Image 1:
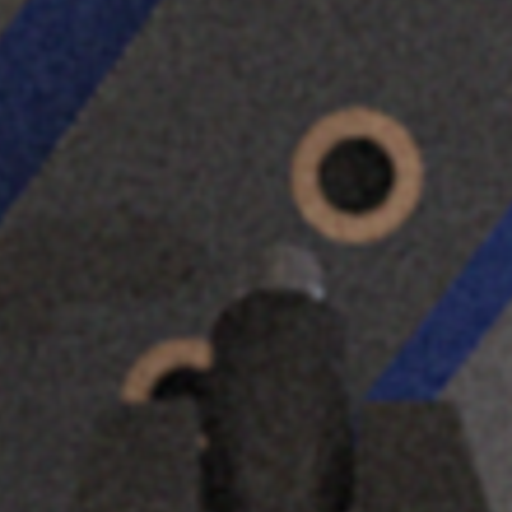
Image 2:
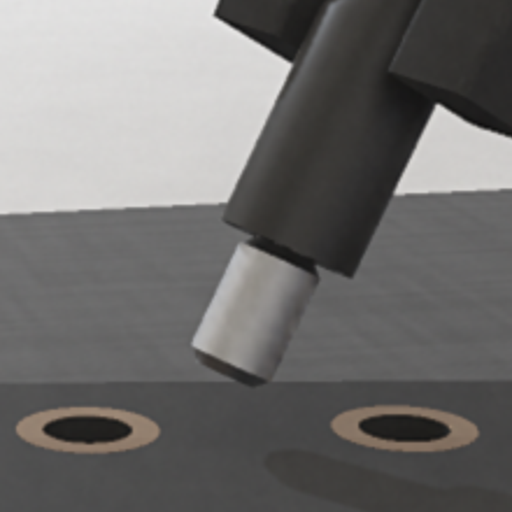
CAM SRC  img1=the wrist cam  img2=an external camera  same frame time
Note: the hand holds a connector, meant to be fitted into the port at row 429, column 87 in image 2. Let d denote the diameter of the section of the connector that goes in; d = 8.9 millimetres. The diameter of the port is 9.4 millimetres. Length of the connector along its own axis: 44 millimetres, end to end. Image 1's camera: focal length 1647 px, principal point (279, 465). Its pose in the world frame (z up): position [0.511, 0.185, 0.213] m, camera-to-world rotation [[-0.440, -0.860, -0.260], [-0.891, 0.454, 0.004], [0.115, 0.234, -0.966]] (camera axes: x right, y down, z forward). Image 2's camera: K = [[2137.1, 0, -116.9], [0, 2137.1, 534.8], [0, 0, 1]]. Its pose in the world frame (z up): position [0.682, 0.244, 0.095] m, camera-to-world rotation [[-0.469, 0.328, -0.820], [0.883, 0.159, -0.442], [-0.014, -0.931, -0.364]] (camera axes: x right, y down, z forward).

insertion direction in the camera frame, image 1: [-0.11, -0.23, 0.97]
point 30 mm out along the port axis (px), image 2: (93, 142)

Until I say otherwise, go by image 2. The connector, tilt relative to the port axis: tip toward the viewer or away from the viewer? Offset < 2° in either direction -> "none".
toward
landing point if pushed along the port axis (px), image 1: (272, 264)

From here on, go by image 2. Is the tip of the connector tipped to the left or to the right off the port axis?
left
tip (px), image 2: (225, 375)
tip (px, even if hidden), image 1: (279, 271)
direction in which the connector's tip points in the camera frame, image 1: [0.00, -0.64, 0.76]
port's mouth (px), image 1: (356, 176)
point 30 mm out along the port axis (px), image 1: (406, 196)

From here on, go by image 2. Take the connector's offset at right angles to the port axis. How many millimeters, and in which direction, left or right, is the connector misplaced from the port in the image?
13.9 mm, right
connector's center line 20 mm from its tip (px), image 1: (279, 379)
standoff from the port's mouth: 6.4 mm
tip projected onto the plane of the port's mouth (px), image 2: (222, 434)

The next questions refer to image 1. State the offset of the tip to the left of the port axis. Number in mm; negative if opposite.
9.7
